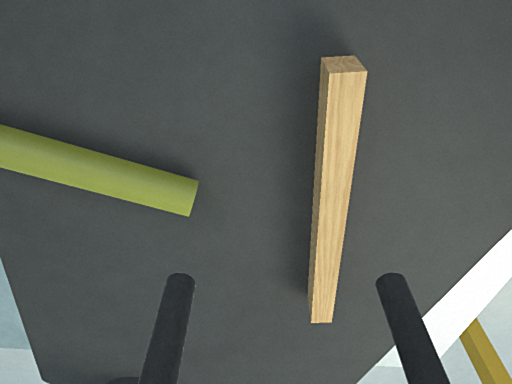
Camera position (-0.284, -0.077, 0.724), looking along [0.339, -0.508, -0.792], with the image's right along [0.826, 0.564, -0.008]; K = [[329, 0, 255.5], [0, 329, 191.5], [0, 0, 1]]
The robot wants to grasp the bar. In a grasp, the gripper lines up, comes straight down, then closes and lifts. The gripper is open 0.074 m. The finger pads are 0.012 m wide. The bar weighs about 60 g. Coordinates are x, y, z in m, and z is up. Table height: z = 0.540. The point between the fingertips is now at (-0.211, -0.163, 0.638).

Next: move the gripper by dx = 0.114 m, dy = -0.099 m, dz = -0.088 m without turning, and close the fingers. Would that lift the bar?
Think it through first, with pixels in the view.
Open fingertips: (271, 302) and (354, 302)
Their height above the table: 0.010 m
Way in: clear.
The fingers overlap it by 0.016 m from their tips.
Width at the pads: 0.016 m
Once gripped, the pads press on it head-on.
Weight: about 60 g
Center of mass: (327, 221), 0.103 m horizontally from the middle of where it's gripped
The pads can hold that.
Answer: Yes
